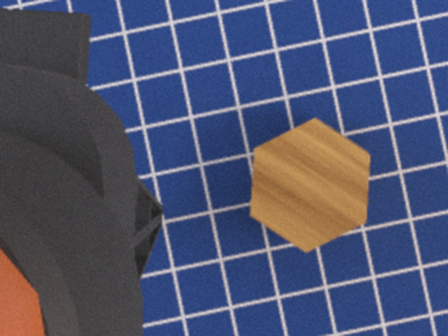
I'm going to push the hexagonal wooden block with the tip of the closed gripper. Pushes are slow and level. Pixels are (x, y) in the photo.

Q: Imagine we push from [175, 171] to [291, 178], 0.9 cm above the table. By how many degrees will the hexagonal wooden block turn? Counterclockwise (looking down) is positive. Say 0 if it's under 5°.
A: 0
